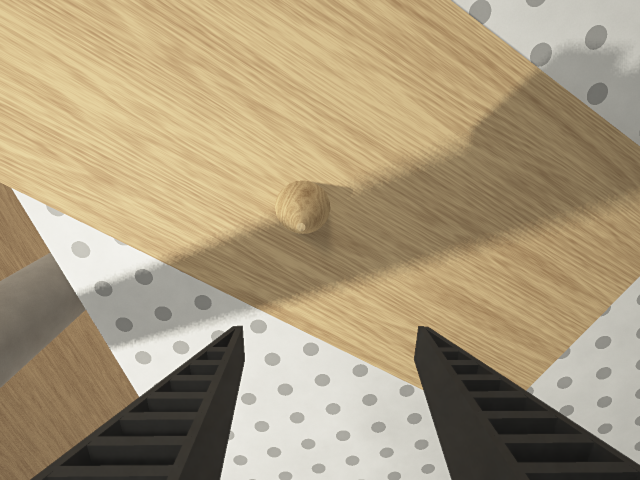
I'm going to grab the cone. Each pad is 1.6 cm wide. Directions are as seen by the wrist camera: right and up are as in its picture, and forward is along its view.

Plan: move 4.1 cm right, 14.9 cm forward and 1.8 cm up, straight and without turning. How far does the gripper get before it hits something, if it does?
All the way

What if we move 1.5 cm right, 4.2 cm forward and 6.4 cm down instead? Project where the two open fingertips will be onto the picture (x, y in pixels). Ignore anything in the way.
(290, 446) and (422, 445)

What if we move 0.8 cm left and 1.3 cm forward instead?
(231, 334) and (389, 334)

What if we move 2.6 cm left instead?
(177, 342) and (349, 342)

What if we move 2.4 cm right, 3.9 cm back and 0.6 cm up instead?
(300, 361) and (534, 361)
